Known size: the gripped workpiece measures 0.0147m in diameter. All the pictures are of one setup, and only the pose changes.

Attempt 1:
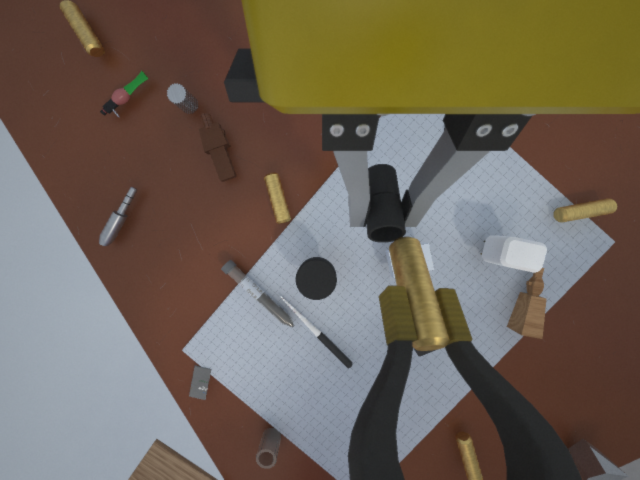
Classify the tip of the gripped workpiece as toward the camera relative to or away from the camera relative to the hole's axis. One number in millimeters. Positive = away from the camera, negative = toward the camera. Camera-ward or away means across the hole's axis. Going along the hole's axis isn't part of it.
+7.2
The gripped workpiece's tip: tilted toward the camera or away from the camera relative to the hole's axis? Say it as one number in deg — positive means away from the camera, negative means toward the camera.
+6.7
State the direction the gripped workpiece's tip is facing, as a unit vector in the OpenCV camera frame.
[-0.03, -0.82, 0.57]

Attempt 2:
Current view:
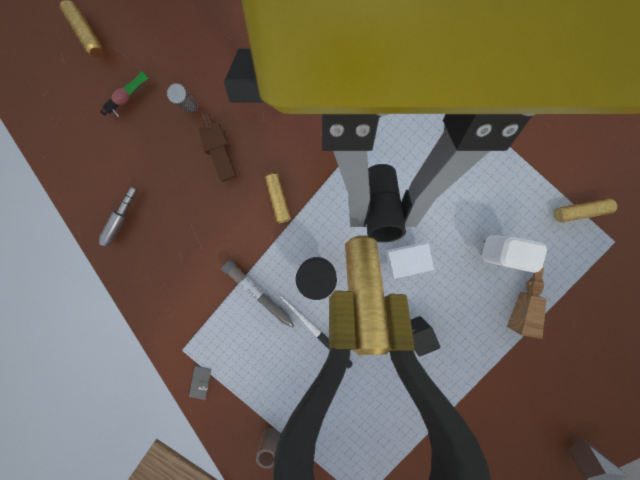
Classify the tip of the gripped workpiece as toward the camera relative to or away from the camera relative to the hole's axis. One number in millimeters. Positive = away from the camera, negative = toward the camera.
-4.8
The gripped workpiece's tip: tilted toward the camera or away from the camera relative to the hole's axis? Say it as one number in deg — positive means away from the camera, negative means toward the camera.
-2.0
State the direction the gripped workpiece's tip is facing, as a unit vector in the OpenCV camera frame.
[-0.02, -0.90, 0.43]

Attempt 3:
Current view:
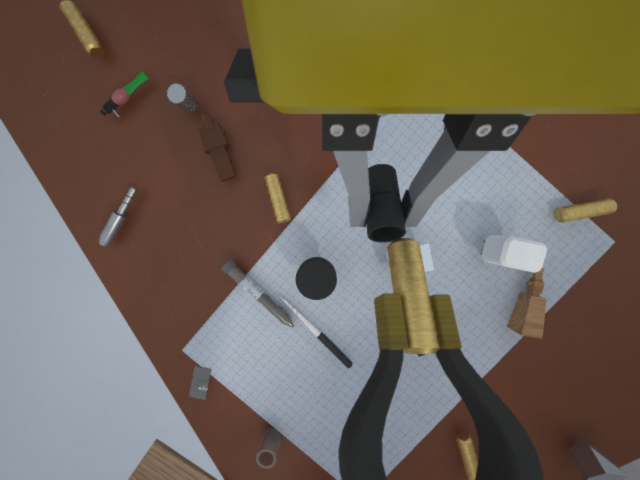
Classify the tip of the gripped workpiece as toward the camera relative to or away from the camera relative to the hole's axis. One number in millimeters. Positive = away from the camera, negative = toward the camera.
+3.8
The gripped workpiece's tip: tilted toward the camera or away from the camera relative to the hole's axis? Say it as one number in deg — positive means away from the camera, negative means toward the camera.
-3.2
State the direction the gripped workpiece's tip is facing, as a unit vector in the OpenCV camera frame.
[-0.02, -0.91, 0.41]

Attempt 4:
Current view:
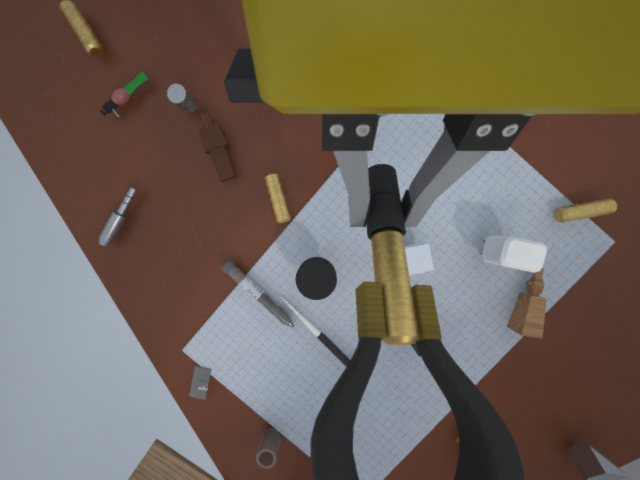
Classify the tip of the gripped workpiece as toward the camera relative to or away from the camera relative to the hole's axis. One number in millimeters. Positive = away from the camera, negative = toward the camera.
0.0
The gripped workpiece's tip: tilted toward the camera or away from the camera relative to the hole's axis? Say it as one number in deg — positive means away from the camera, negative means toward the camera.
0.0
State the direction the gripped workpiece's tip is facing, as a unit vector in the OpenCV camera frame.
[0.01, -0.89, 0.45]

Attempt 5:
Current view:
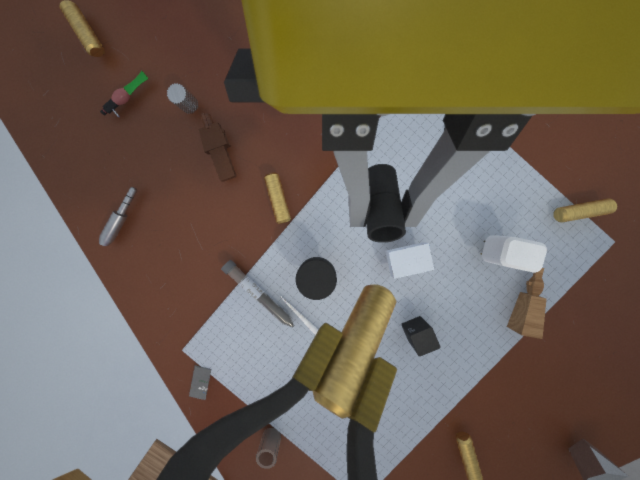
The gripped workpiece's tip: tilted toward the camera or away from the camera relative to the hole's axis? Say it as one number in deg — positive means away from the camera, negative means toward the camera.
+16.8
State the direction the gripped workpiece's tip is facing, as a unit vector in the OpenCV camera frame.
[0.49, -0.70, 0.51]

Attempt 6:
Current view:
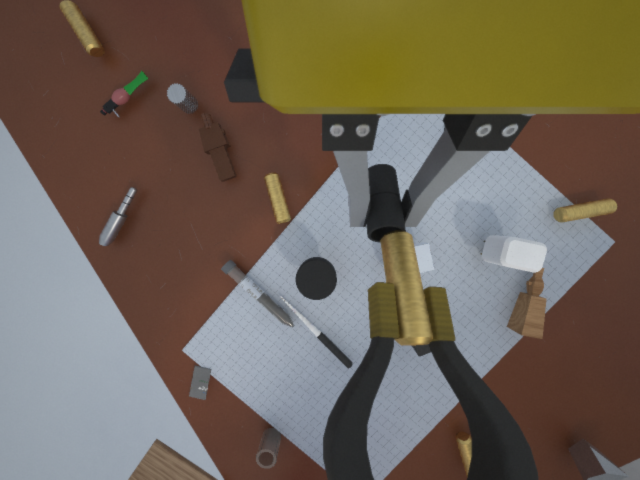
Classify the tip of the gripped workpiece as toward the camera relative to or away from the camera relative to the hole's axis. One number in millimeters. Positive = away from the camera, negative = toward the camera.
+2.0
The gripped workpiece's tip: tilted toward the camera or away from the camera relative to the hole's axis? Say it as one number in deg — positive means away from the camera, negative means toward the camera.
-0.9
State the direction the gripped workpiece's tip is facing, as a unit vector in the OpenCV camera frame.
[-0.02, -0.90, 0.45]
